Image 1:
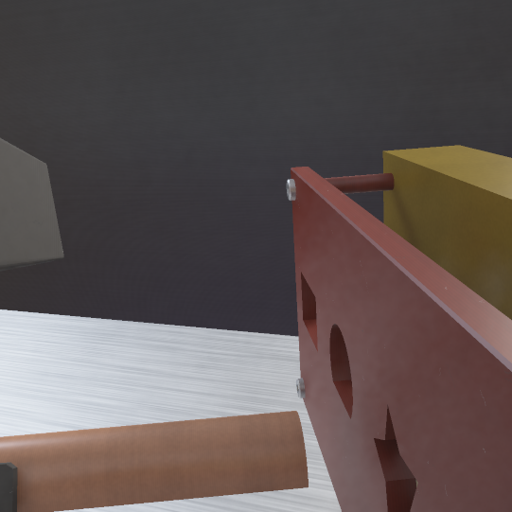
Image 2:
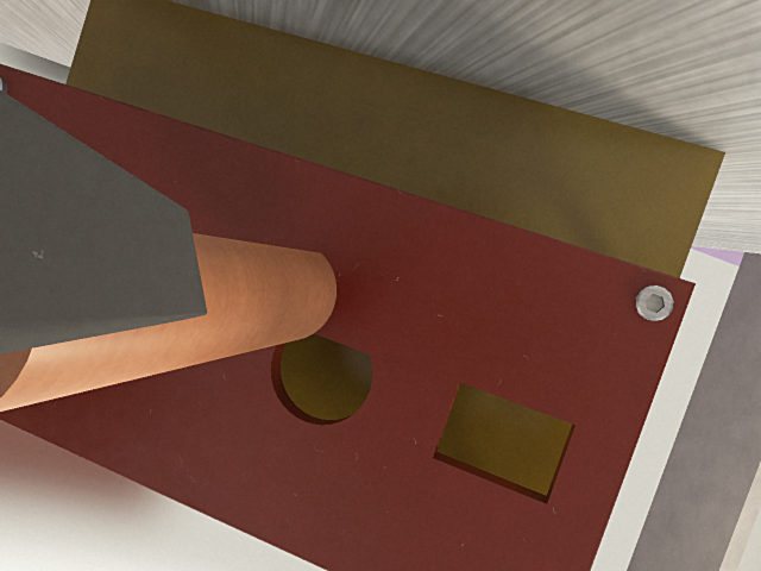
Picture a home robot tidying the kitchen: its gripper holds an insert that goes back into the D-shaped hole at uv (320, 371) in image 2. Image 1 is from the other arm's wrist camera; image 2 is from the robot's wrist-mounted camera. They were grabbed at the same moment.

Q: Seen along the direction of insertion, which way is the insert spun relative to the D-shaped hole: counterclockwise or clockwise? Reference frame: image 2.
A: It's spun counterclockwise.
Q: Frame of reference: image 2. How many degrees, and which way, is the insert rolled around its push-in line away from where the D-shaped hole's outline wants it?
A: 30.5° counterclockwise.
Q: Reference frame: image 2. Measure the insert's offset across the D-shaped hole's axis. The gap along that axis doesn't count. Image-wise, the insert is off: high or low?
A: High
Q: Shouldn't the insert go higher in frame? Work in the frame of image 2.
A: No
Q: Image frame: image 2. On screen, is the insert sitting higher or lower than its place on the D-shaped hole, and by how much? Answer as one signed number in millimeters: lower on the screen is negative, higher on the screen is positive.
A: +16.0 mm
